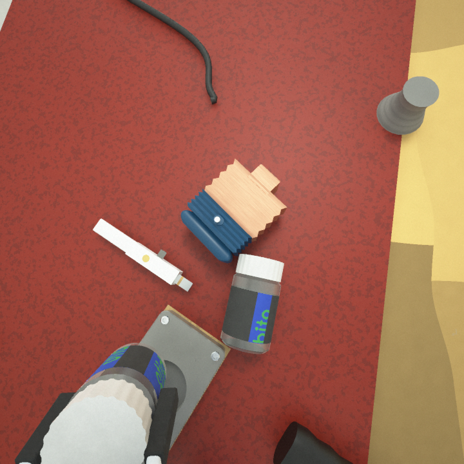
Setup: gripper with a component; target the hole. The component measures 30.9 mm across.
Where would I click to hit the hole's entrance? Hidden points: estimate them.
x=159, y=389

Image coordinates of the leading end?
x=135, y=373

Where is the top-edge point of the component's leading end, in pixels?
x=137, y=345

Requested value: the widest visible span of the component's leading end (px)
59 px

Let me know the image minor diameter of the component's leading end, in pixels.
53 px

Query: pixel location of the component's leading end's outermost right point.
x=162, y=372

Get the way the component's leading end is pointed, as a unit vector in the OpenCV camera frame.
[-0.15, 0.13, 0.98]

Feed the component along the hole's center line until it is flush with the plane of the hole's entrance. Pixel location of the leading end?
x=154, y=359

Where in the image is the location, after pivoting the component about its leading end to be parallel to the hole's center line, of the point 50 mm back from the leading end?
x=77, y=416

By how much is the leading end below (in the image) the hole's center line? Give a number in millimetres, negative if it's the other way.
-16.3

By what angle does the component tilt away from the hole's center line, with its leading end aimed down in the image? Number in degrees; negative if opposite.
-7

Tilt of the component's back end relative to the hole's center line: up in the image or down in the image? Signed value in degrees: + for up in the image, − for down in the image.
-7

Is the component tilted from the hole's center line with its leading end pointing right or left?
left

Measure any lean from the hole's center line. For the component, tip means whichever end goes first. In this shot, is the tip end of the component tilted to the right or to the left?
It's tilted to the left.
